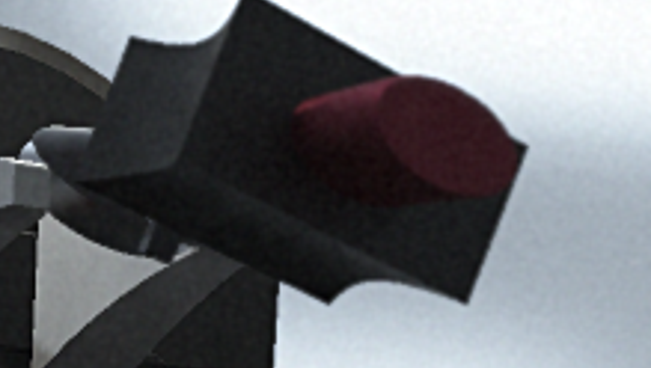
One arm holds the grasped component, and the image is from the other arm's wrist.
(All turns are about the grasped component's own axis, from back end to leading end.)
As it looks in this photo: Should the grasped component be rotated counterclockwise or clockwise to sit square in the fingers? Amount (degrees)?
Counterclockwise, 17 degrees
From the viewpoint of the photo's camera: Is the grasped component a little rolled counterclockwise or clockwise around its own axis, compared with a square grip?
Clockwise
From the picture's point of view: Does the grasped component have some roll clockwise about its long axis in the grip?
Yes
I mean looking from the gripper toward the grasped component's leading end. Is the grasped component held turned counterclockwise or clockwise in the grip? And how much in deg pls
Counterclockwise, 17 degrees
